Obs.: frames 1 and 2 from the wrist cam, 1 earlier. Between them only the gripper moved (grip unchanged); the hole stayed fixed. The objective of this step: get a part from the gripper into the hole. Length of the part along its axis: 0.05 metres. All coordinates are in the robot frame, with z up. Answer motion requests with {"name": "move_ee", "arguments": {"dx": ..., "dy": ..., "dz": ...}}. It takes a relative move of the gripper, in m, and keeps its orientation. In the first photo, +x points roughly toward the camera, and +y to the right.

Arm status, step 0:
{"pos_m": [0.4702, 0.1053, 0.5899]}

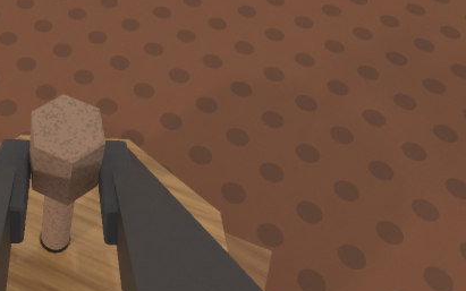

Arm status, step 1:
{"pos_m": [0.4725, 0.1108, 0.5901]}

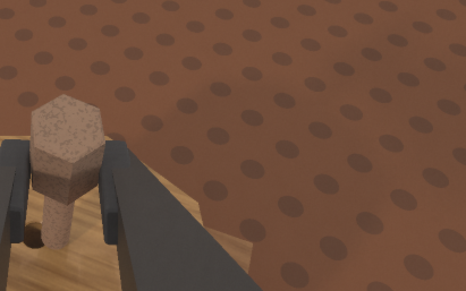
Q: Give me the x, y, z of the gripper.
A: [0.4725, 0.1108, 0.5901]
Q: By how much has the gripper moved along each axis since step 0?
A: [0.0023, 0.0055, 0.0002]
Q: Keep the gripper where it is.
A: {"name": "move_ee", "arguments": {"dx": 0.0000, "dy": 0.0000, "dz": 0.0000}}
